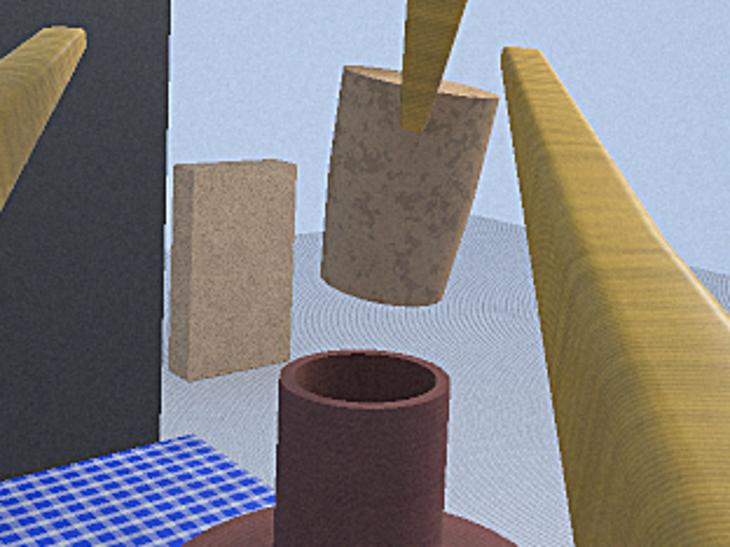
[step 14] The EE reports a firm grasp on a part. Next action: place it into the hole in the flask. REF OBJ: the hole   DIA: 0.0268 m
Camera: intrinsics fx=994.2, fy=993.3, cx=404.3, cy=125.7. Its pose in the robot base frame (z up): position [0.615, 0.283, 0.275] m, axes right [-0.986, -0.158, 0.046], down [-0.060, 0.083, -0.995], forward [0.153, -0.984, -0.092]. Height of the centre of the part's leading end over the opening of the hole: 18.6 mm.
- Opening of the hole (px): (365, 376)
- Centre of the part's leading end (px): (381, 284)
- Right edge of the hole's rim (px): (436, 379)
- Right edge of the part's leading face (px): (442, 295)
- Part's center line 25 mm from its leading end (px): (408, 150)
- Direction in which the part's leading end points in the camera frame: [-0.19, 0.97, 0.13]
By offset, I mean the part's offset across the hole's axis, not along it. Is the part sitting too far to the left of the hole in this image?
No
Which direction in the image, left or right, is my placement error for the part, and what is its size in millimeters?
Right, 2 mm
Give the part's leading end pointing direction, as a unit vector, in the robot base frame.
[0.15, -0.02, -0.99]
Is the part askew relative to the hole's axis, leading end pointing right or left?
Left
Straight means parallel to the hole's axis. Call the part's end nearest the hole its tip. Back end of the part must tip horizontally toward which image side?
Left
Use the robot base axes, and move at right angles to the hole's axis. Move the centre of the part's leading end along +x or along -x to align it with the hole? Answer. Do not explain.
+x
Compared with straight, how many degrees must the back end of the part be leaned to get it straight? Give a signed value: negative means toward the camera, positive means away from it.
+3°
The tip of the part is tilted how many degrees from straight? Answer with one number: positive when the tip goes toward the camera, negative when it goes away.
-3°
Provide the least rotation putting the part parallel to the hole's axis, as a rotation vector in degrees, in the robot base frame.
[1, 9, 0]
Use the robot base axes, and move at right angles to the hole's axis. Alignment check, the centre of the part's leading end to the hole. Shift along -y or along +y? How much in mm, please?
-y, 3 mm
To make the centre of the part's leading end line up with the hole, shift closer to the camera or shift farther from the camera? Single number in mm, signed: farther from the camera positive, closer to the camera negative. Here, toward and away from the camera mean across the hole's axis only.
4
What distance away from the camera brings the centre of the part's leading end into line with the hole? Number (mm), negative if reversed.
4
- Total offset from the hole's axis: 4 mm
